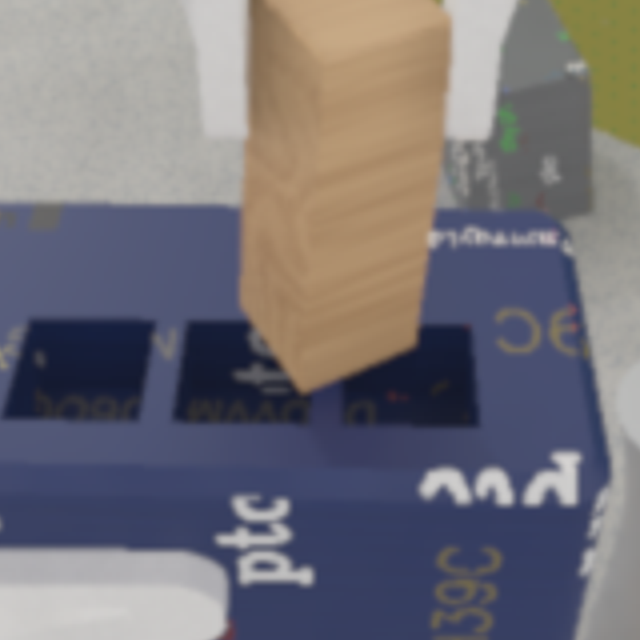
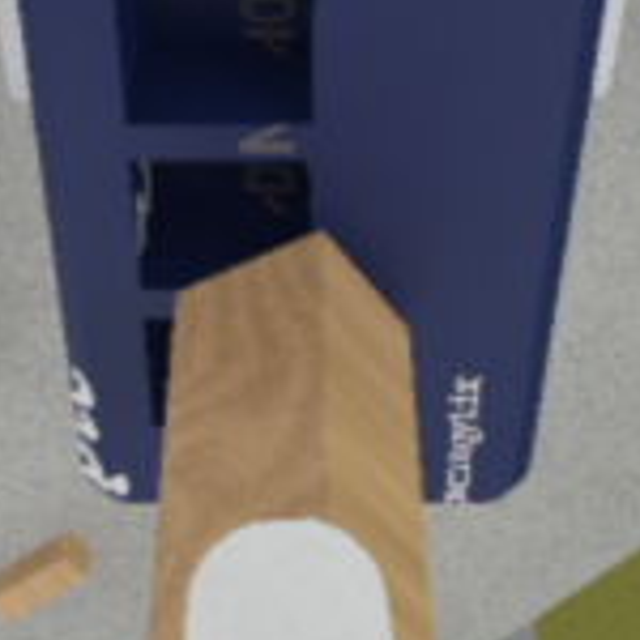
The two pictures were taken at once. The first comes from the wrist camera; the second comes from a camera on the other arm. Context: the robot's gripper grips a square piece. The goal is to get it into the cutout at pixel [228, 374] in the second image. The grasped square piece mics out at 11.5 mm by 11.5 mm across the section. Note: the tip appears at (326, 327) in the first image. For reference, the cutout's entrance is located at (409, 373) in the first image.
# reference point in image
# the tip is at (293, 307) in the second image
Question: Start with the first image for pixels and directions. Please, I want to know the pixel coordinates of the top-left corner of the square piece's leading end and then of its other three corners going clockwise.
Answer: (240, 307), (347, 266), (414, 347), (302, 395)
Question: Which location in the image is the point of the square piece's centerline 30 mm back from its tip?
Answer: (348, 55)
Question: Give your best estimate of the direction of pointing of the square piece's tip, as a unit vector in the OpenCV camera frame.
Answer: [-0.07, 0.79, 0.61]
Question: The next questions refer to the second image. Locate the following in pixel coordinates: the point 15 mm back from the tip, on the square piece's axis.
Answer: (293, 499)
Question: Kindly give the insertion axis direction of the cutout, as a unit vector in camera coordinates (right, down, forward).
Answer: [0.00, -0.59, 0.80]
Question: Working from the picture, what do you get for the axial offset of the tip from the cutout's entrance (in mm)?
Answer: 1 mm
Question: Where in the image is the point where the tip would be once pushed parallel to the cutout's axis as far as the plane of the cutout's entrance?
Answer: (293, 301)
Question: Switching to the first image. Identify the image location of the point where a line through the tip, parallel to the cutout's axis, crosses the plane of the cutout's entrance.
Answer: (326, 331)
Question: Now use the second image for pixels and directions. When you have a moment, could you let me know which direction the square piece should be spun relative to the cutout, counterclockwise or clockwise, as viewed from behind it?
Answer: Clockwise
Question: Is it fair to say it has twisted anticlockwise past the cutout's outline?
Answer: Yes
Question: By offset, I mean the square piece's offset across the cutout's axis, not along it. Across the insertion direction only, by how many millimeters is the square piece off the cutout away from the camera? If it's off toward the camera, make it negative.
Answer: -8 mm
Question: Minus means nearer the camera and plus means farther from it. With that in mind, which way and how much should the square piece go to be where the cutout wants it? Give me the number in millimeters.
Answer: +8 mm
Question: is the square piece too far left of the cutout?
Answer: no
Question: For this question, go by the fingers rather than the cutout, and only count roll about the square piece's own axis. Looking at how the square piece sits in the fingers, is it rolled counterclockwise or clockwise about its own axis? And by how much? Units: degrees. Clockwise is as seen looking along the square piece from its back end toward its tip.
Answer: Counterclockwise, 31°
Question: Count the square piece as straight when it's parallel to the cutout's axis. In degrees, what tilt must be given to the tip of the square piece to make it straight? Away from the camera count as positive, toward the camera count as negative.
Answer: +3°
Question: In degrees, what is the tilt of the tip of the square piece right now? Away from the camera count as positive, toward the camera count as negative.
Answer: -3°
